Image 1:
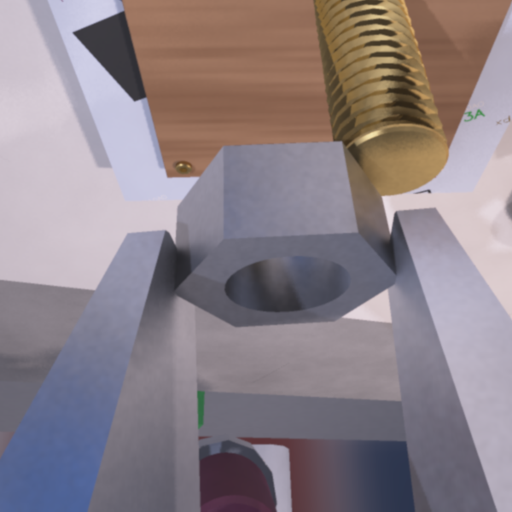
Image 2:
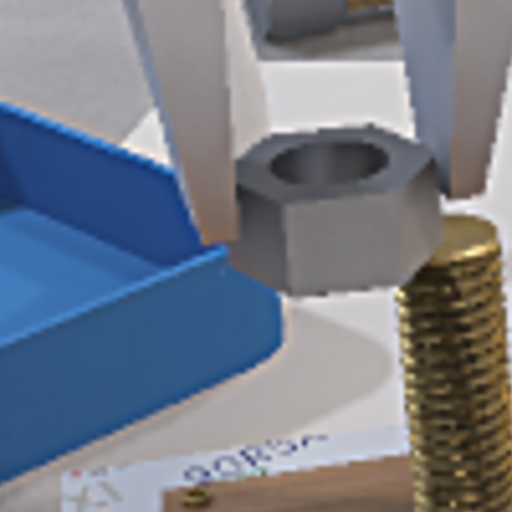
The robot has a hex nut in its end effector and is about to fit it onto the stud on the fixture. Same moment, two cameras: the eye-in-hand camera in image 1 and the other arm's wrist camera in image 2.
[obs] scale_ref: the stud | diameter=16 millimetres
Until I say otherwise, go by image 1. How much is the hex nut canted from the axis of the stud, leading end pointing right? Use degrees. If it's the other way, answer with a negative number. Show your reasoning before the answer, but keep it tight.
Leading end at [280, 200]
10 mm back along its center line: [285, 261]
If it were straight, that would be at [284, 261]
The difference has a component of 1.6 px right
At about 7.46 px/mm, that's 1.6 / 7.46 = 0.2 mm
Its back end leans asin(0.2 / 10) = 1° that way, so its leading end points left
So: -1
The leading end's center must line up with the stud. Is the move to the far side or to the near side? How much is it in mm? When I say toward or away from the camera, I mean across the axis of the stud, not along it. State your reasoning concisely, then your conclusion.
Image 1: leading end at [280, 200], stud at [393, 166]
Image 2: leading end at [337, 255], stud at [444, 233]
Let g be the gap along the axis, d the offset away from image 1's camera, and s the offset to the right in image 1
s ≈ -16.4 mm
In image 1 it looks 1.4 mm out along the axis: 0.8 g + 0.59 d + 0.08 s = 1.4
In image 2 it looks -1.6 mm out along the axis: 0.92 g - 0.38 d + 0.12 s = -1.6
Solving: g = 1.5 mm, d = 2.6 mm
So: Near side, 2.6 mm
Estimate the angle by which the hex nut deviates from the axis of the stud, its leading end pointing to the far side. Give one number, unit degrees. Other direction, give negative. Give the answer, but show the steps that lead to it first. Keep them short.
Leading end at [280, 200]
10 mm back along its center line: [285, 261]
If it were straight, that would be at [284, 261]
The difference has a component of 0.2 px to the far side
At about 3.66 px/mm, that's 0.2 / 3.66 = 0.1 mm
Its back end leans asin(0.1 / 10) = 1° that way, so its leading end points to the near side
So: -1
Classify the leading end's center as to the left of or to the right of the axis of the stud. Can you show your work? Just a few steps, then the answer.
Leading end at [280, 200], stud at [393, 166]
Gap along the axis ≈ 1.5 mm
Pushed straight on, it lands at [280, 191]
Its miss has a component of 115.3 px left
Scale that way ≈ 7.05 px/mm
Offset = 115.3 / 7.05 = 16.4 mm
So: Left
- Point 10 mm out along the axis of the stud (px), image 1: [406, 227]
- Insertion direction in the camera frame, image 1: [-0.05, -0.80, 0.59]
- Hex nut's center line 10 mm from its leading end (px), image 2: [331, 187]
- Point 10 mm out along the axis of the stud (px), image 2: [439, 167]
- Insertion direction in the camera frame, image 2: [0.07, 0.91, 0.42]
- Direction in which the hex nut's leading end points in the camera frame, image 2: [0.05, 0.91, 0.42]
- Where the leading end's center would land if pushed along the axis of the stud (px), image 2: [338, 264]
